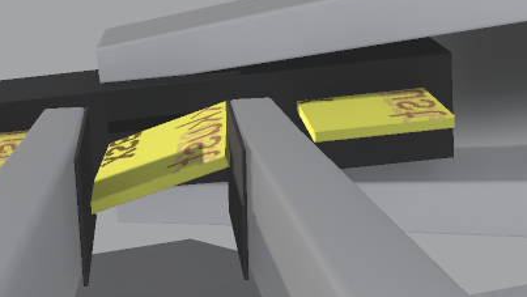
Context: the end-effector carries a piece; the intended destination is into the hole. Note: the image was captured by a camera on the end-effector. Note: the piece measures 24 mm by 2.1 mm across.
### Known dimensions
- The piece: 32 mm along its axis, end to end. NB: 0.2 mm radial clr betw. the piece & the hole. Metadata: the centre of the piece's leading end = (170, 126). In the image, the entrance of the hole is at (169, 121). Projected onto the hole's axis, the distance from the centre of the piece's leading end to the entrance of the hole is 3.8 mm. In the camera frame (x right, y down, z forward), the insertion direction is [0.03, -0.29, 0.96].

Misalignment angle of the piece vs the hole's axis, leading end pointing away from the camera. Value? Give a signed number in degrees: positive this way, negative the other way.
0

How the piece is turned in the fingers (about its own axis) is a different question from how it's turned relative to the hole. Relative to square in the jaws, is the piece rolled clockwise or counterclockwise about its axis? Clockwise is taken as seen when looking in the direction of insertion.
Counterclockwise

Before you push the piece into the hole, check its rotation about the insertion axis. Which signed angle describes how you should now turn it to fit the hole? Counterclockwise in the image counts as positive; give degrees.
-16°

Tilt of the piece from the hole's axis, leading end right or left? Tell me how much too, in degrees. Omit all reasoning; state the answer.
Right, 5°

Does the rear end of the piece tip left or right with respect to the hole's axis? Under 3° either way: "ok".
Left
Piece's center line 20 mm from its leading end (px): (161, 161)
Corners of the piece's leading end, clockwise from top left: (109, 142), (227, 100), (231, 110), (114, 152)
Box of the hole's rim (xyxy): [106, 108, 232, 133]
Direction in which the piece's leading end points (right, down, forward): [0.12, -0.29, 0.95]
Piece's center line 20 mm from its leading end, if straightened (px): (173, 160)
